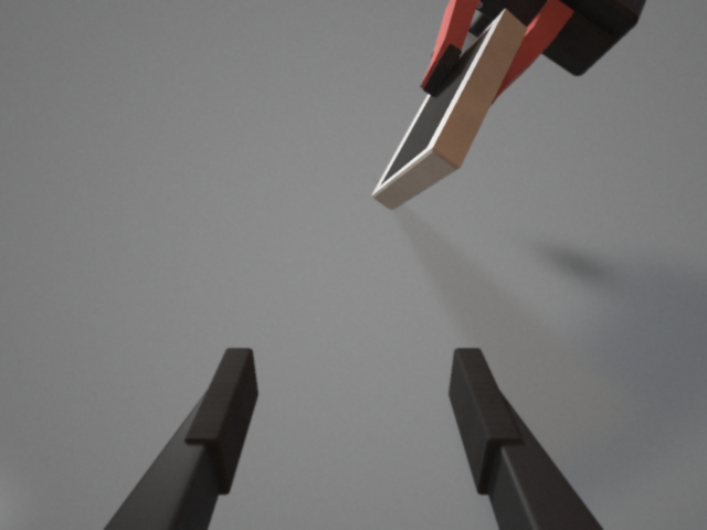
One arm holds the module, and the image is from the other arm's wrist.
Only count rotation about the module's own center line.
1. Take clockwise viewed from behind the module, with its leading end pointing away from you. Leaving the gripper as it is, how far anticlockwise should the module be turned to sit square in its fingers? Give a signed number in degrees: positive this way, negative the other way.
-9
